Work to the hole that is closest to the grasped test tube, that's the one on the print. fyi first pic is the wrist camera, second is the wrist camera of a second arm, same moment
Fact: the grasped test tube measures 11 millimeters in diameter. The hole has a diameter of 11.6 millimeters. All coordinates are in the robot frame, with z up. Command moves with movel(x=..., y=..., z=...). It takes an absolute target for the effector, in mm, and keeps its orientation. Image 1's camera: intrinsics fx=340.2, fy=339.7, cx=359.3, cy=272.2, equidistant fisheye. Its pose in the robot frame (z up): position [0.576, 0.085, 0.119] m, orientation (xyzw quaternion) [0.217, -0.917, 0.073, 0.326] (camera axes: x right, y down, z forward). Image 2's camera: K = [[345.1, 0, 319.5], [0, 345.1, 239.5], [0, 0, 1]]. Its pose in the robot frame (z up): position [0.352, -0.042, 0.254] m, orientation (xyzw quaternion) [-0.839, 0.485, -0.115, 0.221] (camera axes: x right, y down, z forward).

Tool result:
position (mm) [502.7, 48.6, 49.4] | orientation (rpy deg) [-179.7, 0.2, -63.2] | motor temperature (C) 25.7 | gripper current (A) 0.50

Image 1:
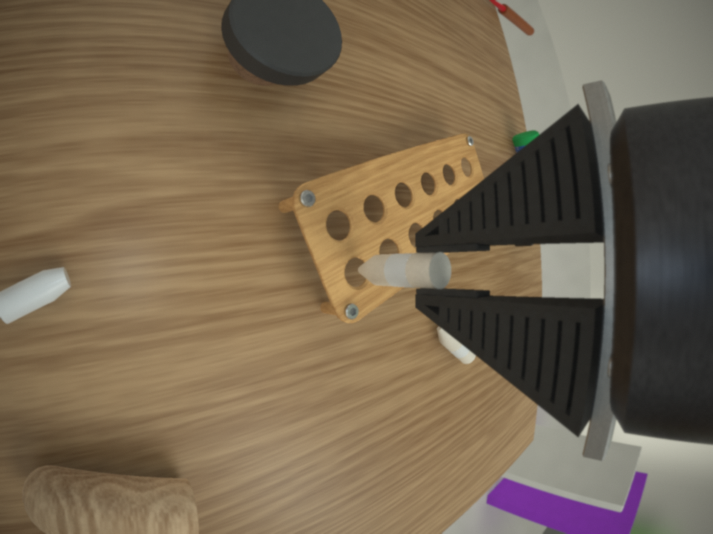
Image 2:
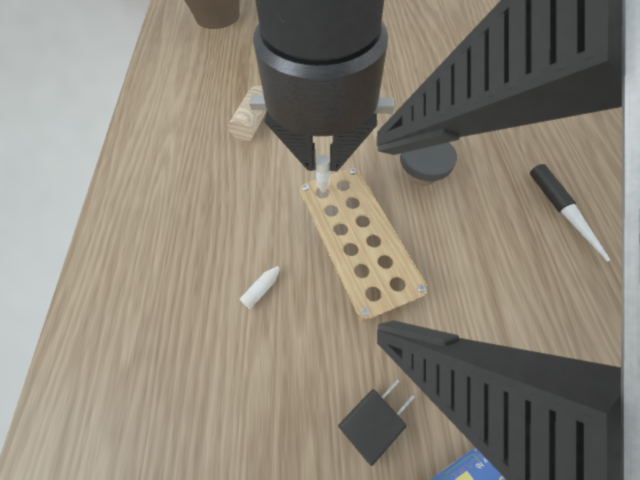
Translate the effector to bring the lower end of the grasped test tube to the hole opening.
movel(x=502.3, y=49.4, z=47.6)
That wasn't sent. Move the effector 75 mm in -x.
movel(x=427.7, y=48.6, z=49.4)
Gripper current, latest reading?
0.50 A
